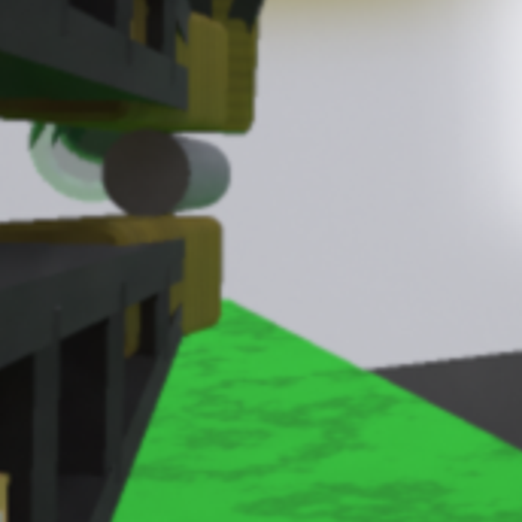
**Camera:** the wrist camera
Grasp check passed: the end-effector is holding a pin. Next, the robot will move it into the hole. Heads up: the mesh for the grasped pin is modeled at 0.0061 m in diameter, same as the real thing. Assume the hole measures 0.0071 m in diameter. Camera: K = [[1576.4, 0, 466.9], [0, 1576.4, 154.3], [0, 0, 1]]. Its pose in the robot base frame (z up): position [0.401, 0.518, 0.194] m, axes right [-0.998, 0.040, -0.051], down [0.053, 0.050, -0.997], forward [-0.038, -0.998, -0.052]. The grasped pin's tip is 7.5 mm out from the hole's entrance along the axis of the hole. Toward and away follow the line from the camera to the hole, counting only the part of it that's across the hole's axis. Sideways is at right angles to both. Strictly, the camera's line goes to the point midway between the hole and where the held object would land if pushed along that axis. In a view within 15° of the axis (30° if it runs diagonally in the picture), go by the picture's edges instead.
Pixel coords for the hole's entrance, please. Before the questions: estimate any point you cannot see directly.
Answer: [88, 148]
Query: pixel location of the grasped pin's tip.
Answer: [196, 174]
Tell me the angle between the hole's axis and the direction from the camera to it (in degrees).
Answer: 22°
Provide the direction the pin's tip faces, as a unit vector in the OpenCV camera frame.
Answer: [-0.06, 0.01, 1.00]
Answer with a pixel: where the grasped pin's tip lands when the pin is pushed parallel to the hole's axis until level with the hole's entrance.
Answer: [205, 146]
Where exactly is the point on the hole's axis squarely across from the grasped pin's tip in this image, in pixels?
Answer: [73, 176]
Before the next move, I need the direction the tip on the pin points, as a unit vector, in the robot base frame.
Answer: [0.02, -1.00, -0.06]
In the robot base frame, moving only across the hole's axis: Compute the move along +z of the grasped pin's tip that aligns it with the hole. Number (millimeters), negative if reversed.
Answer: 0
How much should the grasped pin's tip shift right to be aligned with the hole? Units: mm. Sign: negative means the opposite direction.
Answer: -10
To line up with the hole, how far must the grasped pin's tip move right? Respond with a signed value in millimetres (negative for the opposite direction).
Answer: -10
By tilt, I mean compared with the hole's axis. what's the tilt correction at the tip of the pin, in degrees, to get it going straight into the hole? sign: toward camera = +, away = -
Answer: +19°
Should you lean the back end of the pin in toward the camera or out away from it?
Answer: away
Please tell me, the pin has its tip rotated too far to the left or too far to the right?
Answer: Too far to the right.
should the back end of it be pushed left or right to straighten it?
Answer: right
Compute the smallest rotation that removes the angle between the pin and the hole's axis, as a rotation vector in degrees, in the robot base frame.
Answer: [-20, 0, -1]
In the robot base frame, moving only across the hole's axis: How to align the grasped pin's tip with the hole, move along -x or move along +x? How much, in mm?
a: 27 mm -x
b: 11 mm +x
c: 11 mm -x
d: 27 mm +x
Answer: b
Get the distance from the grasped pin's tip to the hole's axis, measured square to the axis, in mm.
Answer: 11 mm
